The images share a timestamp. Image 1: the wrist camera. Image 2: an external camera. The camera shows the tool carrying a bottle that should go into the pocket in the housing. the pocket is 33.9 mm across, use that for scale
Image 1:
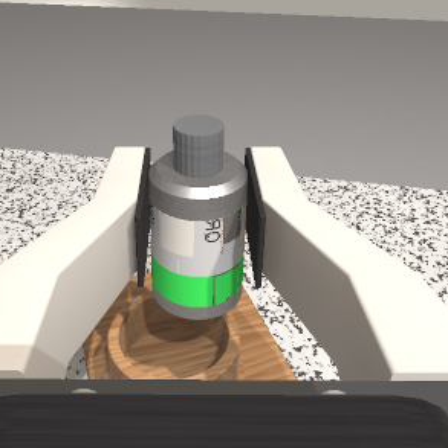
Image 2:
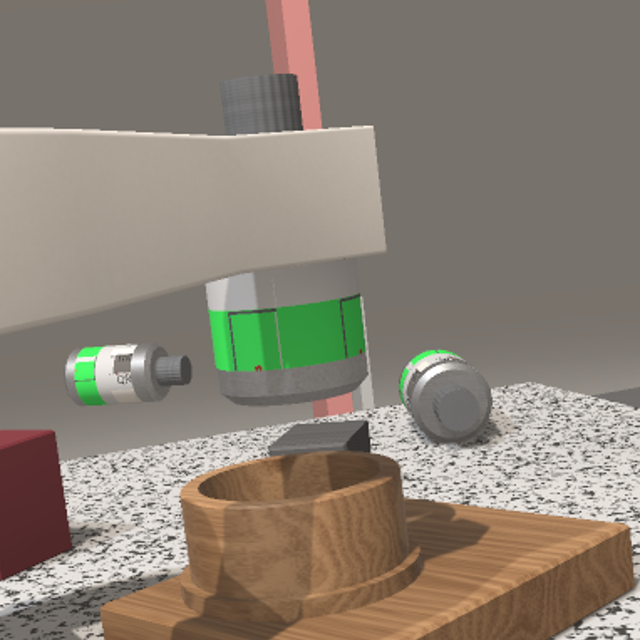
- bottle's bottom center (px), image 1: (197, 291)
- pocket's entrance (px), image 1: (173, 332)
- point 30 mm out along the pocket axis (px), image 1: (172, 252)
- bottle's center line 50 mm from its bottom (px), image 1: (198, 139)
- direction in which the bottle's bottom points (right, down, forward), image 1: [0.00, 0.92, 0.39]
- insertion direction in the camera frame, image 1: [0.00, 0.92, 0.39]
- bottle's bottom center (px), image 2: (295, 393)
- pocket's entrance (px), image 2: (290, 476)
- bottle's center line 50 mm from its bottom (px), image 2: (261, 105)
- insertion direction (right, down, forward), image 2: [0.11, 0.98, 0.15]
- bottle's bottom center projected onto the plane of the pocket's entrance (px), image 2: (305, 482)
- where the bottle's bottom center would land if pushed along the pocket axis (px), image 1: (196, 333)
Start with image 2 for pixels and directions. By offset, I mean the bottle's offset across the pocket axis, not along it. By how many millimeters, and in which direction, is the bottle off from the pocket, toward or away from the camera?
6.5 mm toward the camera
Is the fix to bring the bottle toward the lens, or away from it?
Away from the lens, 6.5 mm.
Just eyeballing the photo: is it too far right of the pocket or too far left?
It's too far right.
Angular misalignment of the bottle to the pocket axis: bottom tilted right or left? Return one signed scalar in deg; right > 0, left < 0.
0
